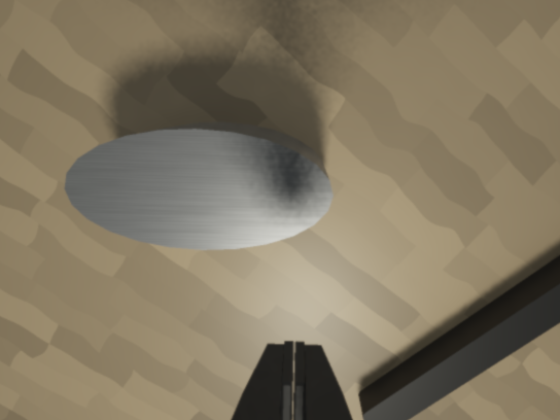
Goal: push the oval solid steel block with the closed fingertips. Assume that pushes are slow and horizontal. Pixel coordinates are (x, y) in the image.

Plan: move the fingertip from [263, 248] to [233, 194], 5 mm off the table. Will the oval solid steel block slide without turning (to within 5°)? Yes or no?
Yes
